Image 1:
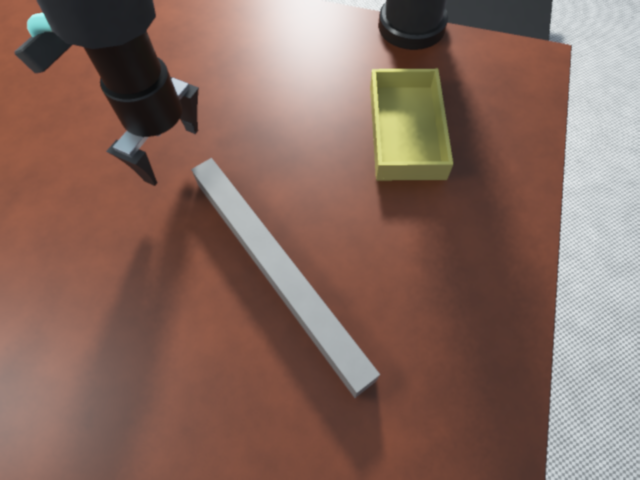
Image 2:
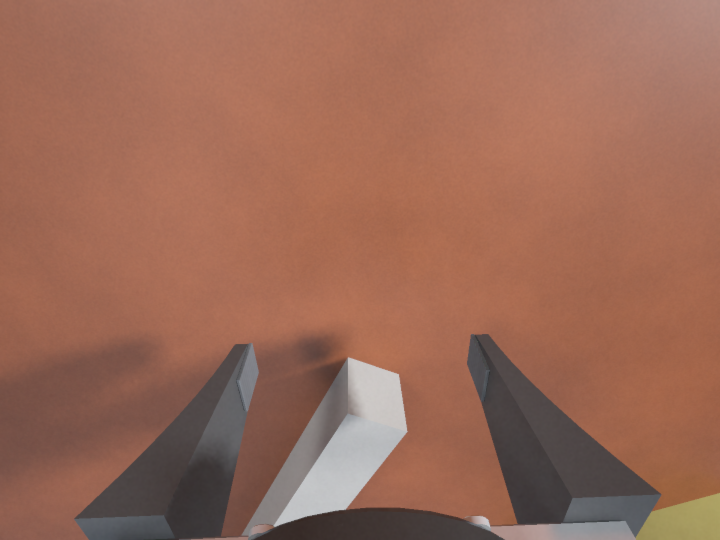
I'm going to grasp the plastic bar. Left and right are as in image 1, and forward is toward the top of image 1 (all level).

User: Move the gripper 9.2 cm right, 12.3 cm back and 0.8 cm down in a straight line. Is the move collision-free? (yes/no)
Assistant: no
